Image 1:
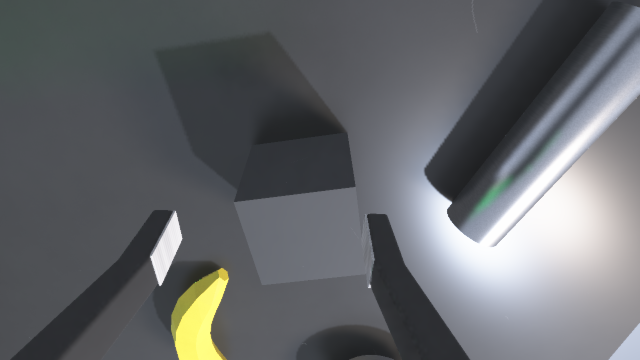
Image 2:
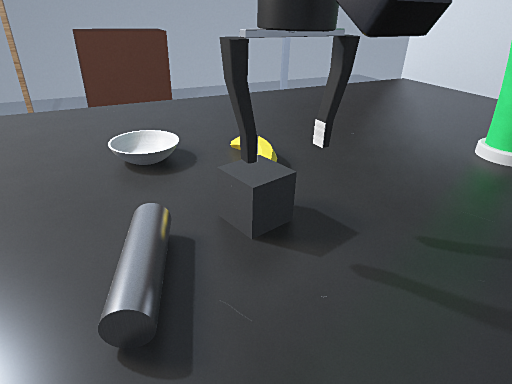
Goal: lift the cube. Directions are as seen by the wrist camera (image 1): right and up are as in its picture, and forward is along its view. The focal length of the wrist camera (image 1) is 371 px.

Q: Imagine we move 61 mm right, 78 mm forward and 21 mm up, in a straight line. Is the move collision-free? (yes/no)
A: no

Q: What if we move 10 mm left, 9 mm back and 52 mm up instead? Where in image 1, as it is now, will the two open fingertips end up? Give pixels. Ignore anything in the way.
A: [144, 96] and [340, 100]

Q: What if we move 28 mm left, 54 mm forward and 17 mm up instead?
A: [165, 182] and [301, 185]

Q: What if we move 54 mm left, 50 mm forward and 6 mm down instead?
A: [116, 225] and [256, 227]

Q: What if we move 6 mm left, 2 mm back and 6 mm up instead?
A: [163, 211] and [349, 214]
